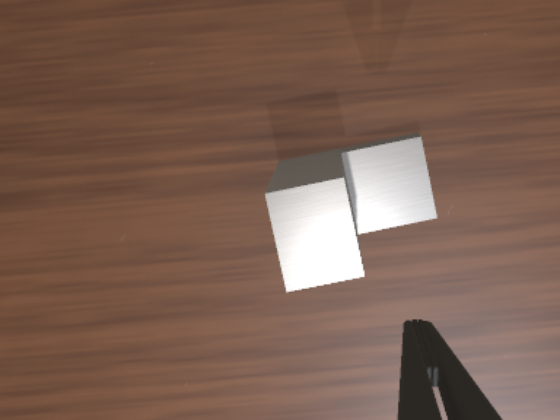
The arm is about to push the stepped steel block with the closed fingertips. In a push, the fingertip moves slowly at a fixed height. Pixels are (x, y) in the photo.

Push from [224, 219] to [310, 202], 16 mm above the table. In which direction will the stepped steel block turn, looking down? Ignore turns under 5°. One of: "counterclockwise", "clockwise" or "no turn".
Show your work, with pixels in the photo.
In the photo, it goes mostly right.
The center of mass is at [332, 205]. Projected to the push's height, it's at [332, 198].
The push's line passes through the center of mass.
Pushing right, through the center of mass, slides it with almost no turn.
Answer: no turn
